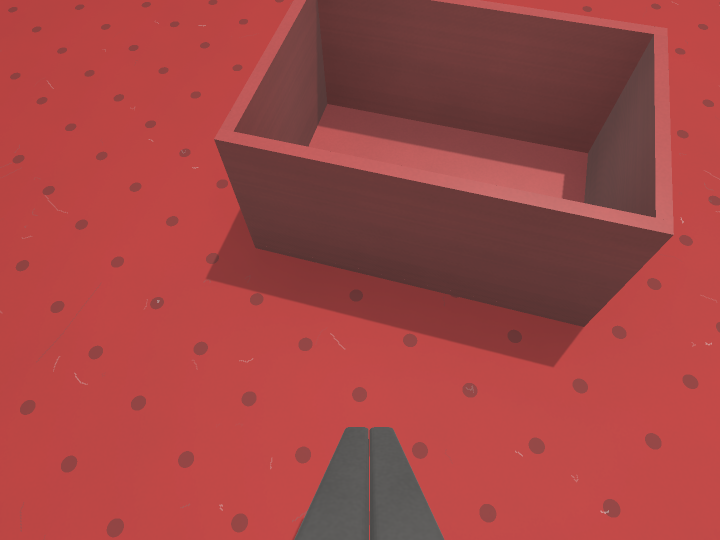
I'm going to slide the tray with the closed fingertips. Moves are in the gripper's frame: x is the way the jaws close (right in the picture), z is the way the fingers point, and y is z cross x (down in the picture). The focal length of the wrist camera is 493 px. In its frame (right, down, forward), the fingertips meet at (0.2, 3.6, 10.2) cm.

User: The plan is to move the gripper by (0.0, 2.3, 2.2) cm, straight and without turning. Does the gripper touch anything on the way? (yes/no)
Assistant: no

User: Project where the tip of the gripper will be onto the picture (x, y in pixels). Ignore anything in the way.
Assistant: (369, 465)

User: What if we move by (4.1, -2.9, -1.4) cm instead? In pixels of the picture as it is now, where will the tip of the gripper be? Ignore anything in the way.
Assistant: (621, 338)

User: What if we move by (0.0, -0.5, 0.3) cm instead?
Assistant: (369, 411)

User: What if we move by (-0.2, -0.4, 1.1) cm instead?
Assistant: (359, 397)

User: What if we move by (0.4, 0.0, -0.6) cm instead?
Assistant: (389, 461)

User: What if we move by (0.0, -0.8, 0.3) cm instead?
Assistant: (369, 402)
